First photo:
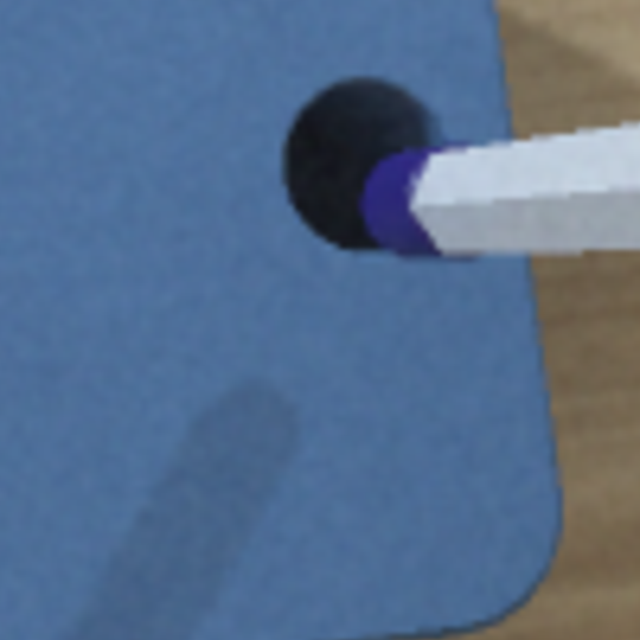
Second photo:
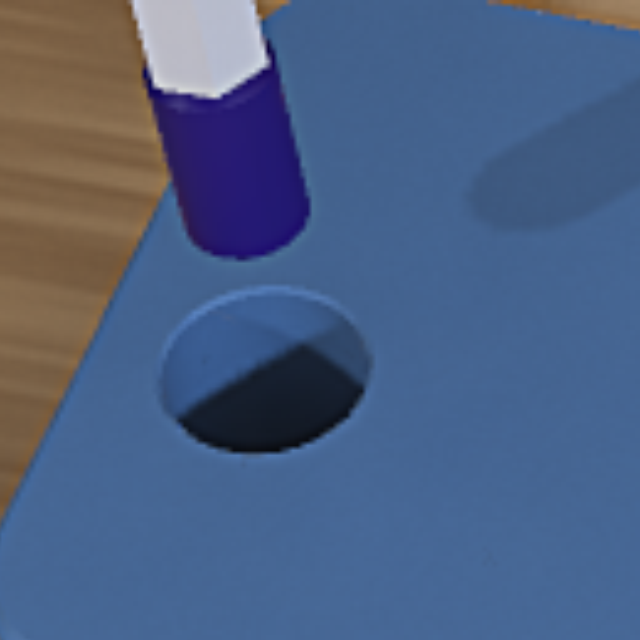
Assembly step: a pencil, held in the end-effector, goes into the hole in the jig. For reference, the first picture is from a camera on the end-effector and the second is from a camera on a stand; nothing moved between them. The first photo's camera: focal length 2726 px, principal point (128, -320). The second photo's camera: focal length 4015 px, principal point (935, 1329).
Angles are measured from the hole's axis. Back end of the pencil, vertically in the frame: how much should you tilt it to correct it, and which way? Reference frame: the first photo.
2.8°, up
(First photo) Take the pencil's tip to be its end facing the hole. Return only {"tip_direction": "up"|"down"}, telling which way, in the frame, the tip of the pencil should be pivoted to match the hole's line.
{"tip_direction": "down"}
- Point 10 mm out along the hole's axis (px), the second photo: (240, 270)
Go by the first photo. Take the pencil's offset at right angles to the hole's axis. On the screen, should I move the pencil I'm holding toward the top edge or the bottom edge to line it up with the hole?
top
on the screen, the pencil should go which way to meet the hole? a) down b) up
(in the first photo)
b
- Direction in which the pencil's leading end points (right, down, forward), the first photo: [-0.18, 0.21, 0.96]
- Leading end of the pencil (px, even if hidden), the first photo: (410, 205)
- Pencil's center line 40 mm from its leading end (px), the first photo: (572, 191)
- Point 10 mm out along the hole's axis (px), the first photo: (394, 156)
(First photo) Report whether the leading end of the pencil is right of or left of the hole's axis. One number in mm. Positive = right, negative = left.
+1.3
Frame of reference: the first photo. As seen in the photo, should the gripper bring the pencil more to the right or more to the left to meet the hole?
It should bring it more to the left.
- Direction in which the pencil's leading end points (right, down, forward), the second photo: [0.05, 0.53, 0.85]
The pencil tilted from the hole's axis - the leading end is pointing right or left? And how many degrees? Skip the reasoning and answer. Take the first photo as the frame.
Left, 2.8 deg
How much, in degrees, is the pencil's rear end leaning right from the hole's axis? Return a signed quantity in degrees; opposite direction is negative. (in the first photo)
+2.8
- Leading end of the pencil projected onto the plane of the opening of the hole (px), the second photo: (273, 323)
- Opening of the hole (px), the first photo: (368, 166)
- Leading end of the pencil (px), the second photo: (249, 225)
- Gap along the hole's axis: 10.0 mm
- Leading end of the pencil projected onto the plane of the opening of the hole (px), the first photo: (384, 214)
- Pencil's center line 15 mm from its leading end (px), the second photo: (206, 54)
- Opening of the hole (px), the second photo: (264, 369)
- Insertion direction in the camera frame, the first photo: [-0.13, 0.26, 0.96]
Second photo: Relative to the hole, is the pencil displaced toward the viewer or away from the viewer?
Away from the viewer
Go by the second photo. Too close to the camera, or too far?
Too far.
